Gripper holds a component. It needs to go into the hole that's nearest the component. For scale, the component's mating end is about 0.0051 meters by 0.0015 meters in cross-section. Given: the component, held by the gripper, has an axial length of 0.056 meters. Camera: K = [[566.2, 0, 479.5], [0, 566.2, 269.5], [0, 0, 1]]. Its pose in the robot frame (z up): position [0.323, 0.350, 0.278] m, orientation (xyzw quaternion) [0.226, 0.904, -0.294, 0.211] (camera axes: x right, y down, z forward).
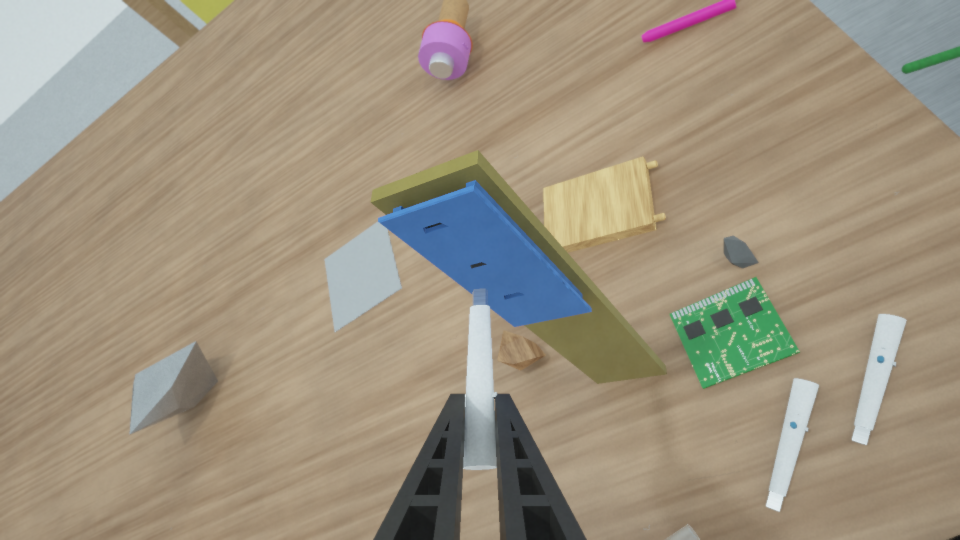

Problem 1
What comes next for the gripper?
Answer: Swing the component's rear end 2° left, pivoting on its tip. Twist it 21° counterclockwise, as seen from its rear end. Move the component 1.1 mm left and 6.5 mm toward the camera. Then push it straight in.
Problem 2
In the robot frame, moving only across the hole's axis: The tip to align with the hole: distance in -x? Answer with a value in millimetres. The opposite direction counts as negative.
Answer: 2.4
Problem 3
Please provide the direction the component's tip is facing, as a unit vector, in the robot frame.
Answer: [-0.33, -0.94, 0.00]
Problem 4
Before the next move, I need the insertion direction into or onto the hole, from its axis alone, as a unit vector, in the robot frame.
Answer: [-0.37, -0.93, 0.00]
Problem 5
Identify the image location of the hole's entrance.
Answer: (477, 265)
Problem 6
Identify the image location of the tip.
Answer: (479, 289)
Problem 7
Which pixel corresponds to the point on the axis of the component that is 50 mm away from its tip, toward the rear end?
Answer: (479, 446)
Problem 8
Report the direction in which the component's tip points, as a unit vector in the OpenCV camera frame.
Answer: [0.00, -0.86, 0.51]
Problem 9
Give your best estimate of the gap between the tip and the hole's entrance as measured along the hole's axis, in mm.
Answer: 5.5 mm
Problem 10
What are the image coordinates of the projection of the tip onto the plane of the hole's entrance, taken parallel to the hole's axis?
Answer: (480, 275)
